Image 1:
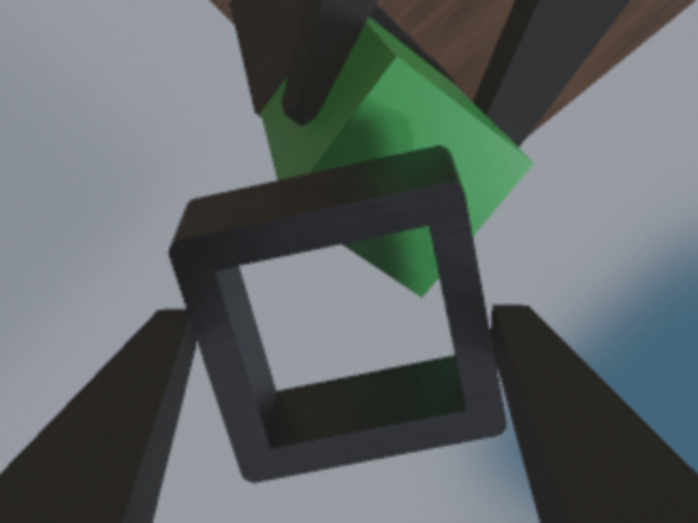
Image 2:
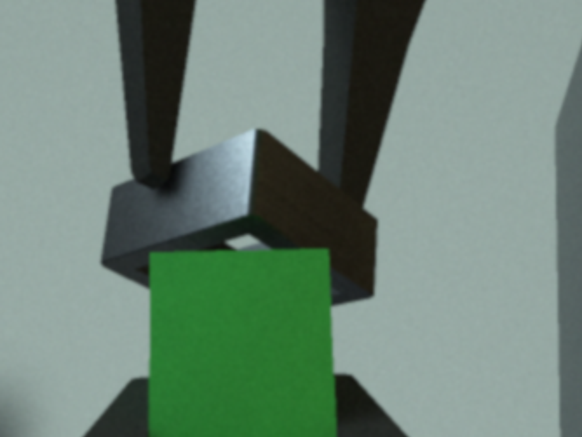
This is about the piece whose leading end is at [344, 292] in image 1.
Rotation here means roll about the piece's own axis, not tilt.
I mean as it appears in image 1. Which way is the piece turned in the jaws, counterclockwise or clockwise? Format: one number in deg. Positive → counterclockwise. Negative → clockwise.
12

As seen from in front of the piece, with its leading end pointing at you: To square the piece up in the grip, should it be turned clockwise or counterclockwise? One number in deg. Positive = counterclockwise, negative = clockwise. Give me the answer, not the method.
12
